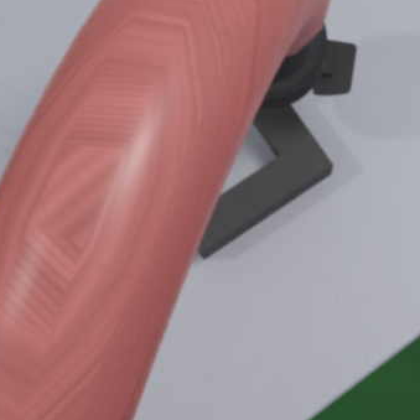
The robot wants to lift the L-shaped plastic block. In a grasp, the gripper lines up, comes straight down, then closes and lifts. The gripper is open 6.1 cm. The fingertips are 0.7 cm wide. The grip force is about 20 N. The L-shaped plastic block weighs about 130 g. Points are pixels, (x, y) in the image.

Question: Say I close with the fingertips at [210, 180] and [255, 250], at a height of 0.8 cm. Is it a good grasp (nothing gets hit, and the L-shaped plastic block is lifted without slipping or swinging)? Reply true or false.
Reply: true
